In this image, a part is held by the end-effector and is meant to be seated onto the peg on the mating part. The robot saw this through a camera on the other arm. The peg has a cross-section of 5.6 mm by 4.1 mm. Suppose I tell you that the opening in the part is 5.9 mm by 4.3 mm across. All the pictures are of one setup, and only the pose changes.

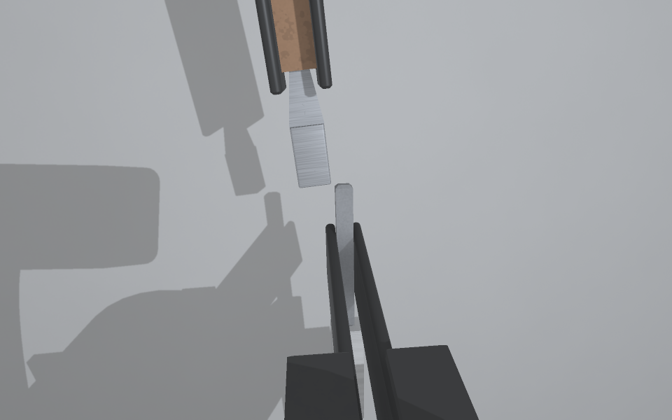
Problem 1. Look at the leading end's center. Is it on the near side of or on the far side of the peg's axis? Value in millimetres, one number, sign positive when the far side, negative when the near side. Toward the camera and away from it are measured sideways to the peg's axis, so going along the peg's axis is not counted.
-0.4
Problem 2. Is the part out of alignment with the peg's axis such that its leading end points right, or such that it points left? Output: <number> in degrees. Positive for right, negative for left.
5
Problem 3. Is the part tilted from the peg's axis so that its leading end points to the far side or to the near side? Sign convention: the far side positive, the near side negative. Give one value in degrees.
3
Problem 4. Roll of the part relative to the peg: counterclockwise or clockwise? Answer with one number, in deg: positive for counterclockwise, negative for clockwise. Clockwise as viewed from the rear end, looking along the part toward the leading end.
0
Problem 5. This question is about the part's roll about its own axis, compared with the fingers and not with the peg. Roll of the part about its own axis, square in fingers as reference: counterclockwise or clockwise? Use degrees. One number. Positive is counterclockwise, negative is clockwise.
0
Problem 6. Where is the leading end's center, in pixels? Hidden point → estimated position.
(314, 182)
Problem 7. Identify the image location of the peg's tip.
(343, 184)
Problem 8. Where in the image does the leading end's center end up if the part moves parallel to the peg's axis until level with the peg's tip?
(314, 185)
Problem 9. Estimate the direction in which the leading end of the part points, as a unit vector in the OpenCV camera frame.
[0.11, 0.92, 0.36]
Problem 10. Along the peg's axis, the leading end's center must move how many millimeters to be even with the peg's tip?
0.9 mm

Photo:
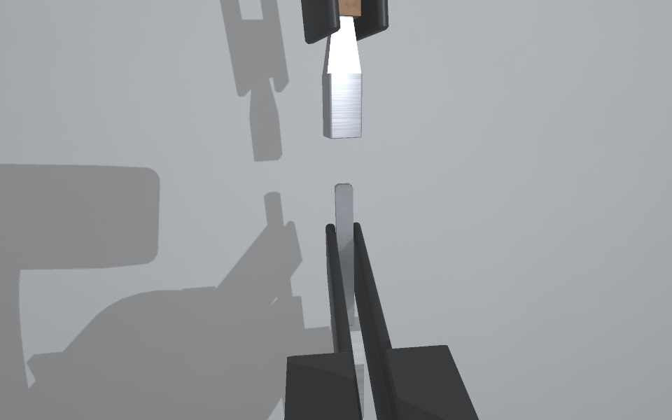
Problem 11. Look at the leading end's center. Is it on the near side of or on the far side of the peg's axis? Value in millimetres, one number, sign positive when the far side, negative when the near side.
1.2
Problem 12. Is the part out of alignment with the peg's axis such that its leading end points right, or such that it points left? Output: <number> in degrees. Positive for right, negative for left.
-1
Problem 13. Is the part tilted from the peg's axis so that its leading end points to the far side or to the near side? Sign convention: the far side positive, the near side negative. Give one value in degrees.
-1
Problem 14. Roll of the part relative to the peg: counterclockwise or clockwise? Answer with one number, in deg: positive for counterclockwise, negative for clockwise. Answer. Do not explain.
13
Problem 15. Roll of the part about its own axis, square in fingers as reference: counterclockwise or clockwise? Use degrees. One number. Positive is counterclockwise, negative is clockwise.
-4
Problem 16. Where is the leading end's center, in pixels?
(342, 136)
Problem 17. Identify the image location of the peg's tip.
(343, 184)
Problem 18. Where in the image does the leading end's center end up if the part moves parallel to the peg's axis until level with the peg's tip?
(343, 183)
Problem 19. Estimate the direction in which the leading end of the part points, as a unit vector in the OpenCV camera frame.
[0.01, 0.95, 0.30]
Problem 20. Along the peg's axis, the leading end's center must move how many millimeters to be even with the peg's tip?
15.0 mm

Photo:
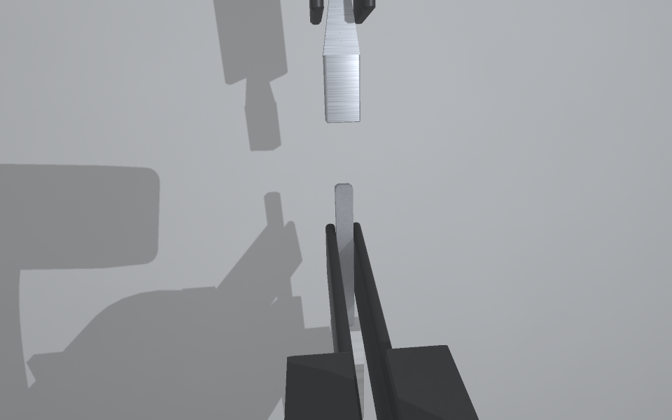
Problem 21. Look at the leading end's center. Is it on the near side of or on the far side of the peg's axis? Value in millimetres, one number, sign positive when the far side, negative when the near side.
0.0
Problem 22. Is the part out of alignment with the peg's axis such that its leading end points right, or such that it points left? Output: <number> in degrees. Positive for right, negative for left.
0
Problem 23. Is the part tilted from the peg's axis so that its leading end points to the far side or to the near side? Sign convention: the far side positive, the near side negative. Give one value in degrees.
0
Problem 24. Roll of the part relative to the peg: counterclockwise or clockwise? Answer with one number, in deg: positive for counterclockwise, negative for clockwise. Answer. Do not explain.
0
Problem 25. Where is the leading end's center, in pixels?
(342, 121)
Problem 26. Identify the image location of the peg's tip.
(343, 184)
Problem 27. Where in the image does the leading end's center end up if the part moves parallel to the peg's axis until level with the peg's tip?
(343, 184)
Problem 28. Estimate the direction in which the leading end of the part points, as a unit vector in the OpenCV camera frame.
[0.03, 0.95, 0.31]
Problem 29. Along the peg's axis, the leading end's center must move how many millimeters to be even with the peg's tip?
19.8 mm

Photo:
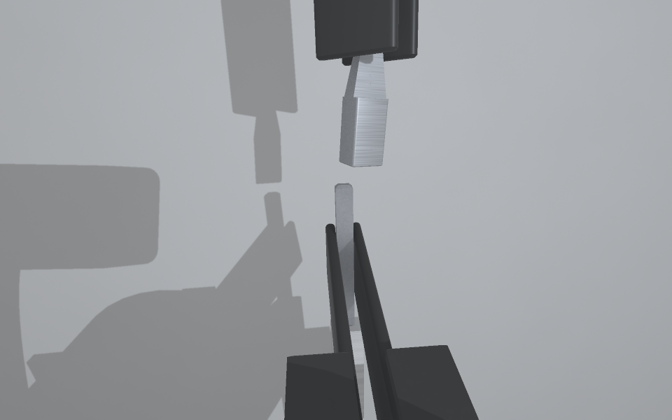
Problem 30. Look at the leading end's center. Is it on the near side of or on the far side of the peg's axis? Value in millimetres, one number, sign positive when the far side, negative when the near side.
-9.0
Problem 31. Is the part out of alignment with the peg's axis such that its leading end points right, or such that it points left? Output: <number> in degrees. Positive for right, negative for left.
-4
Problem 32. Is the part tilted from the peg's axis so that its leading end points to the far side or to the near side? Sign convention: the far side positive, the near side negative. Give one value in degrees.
-1
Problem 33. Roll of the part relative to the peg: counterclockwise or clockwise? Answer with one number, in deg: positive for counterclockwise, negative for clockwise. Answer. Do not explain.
23
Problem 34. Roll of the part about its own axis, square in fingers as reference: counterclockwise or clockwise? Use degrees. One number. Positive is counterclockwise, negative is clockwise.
-32
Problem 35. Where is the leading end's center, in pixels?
(360, 163)
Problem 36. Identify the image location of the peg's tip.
(343, 184)
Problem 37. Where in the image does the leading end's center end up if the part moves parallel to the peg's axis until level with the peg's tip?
(360, 191)
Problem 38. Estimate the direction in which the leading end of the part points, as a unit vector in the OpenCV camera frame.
[-0.05, 0.95, 0.30]
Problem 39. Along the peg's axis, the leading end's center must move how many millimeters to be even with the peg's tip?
8.3 mm

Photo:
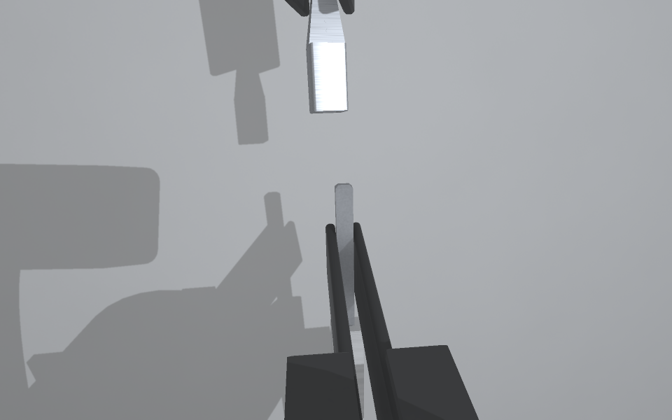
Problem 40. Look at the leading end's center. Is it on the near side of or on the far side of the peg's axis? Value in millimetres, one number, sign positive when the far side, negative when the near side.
-2.0
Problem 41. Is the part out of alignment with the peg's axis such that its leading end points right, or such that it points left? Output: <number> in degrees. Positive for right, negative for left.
1
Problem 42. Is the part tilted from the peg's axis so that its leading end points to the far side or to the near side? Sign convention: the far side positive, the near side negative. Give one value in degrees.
-6
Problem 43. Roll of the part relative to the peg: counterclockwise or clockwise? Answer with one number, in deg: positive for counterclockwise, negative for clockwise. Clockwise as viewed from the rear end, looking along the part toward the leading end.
10
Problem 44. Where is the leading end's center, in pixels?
(328, 112)
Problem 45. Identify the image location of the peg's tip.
(343, 184)
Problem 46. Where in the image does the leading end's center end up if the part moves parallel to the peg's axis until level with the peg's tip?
(330, 185)
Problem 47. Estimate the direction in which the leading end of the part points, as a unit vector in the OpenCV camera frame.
[0.04, 0.98, 0.21]
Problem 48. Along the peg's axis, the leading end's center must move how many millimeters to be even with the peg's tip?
22.7 mm

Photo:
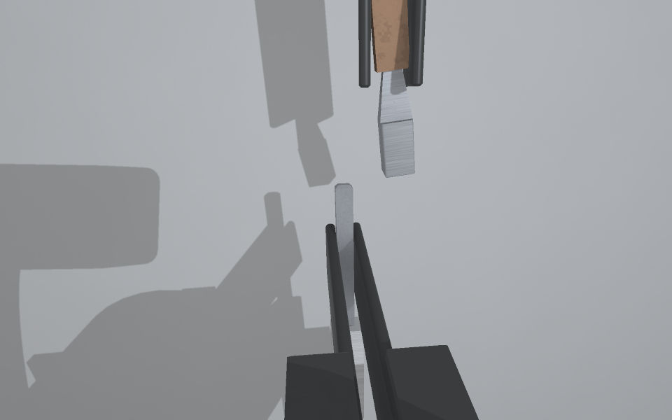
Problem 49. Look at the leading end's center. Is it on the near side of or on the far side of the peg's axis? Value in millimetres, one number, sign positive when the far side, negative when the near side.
12.5
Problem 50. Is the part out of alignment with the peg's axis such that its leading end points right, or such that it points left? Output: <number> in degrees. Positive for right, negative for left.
5
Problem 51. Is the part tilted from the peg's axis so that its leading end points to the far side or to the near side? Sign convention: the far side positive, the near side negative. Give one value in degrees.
10
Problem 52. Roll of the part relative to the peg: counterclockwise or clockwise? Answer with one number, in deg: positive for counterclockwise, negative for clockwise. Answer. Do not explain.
-1
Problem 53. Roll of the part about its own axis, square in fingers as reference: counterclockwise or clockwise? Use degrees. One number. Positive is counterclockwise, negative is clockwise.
7
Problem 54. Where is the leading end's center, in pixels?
(397, 171)
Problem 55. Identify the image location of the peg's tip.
(343, 184)
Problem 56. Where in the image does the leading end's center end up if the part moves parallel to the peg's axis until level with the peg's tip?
(397, 175)
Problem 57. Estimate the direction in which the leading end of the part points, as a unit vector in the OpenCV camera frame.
[0.13, 0.88, 0.46]
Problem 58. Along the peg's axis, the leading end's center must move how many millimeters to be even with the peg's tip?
1.3 mm

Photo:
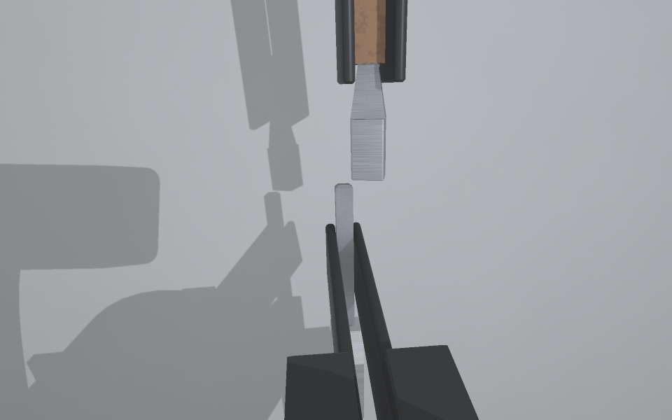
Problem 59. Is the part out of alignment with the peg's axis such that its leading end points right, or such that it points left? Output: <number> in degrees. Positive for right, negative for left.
0
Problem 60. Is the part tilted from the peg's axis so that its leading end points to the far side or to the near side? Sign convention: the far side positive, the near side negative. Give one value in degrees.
1
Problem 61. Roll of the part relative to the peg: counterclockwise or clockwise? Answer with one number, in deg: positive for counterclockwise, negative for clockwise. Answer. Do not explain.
-15
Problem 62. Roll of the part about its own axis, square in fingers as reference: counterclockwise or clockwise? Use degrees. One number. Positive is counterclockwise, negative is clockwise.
-15
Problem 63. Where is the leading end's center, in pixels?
(368, 177)
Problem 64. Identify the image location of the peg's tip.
(343, 184)
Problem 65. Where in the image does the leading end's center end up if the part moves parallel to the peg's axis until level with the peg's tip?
(368, 183)
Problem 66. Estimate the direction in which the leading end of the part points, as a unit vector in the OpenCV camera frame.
[0.03, 0.95, 0.32]
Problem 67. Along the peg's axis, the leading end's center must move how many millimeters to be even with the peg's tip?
2.0 mm

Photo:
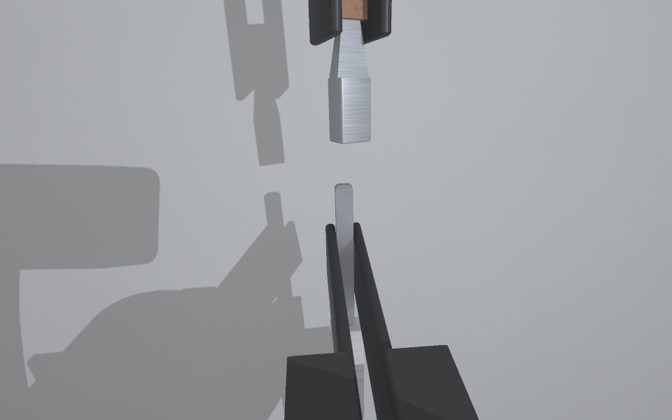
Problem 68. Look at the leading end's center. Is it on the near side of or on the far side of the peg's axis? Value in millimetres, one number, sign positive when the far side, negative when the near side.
-0.3
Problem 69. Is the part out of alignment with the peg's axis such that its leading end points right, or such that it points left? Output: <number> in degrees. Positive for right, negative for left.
0
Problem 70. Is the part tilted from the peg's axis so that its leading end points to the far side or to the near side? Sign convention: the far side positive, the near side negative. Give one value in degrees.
0
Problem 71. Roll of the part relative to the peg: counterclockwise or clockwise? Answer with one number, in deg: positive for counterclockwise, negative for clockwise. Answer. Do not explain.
24
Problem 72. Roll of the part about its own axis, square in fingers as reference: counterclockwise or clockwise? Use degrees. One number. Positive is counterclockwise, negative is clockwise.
9
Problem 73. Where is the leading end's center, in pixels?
(349, 141)
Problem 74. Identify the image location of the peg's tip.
(343, 184)
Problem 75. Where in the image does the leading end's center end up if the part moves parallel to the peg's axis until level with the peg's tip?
(350, 184)
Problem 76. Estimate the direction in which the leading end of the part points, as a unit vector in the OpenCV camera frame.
[0.03, 0.95, 0.32]
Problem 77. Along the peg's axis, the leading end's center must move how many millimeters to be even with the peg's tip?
13.8 mm
